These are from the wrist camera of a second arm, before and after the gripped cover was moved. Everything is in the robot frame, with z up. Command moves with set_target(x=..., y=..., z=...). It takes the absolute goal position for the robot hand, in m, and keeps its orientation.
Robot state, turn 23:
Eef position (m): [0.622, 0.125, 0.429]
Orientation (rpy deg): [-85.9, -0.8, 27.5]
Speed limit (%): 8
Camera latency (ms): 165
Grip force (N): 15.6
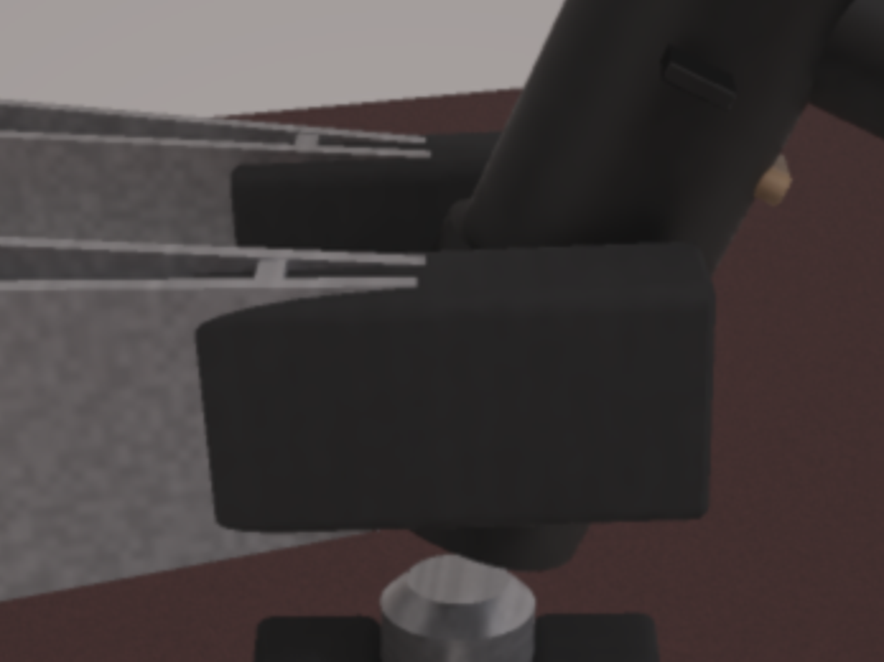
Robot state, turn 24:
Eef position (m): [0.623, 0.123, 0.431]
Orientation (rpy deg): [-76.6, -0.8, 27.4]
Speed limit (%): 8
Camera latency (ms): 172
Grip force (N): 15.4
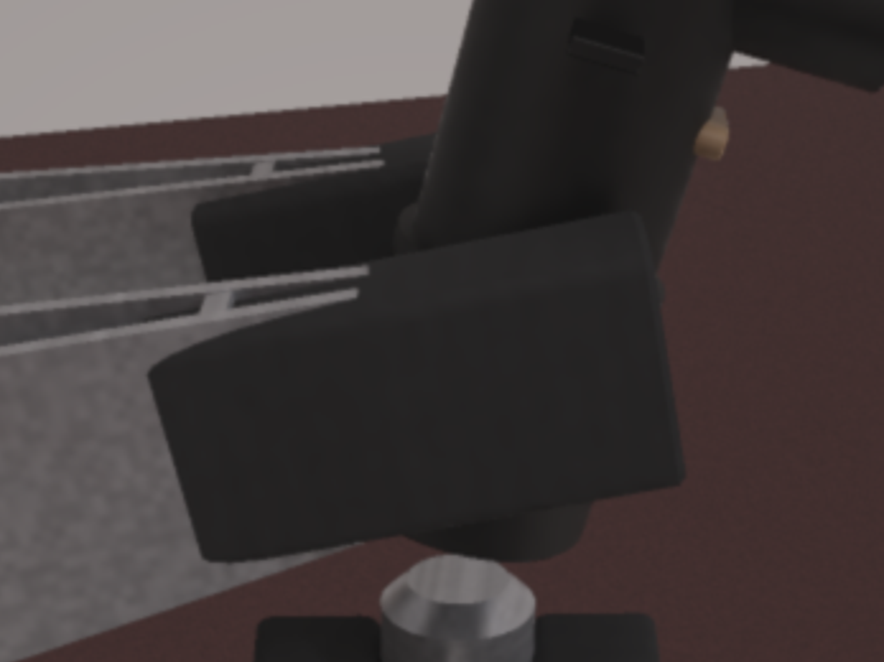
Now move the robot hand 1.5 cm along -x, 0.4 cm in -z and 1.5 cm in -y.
set_target(x=0.608, y=0.108, z=0.427)
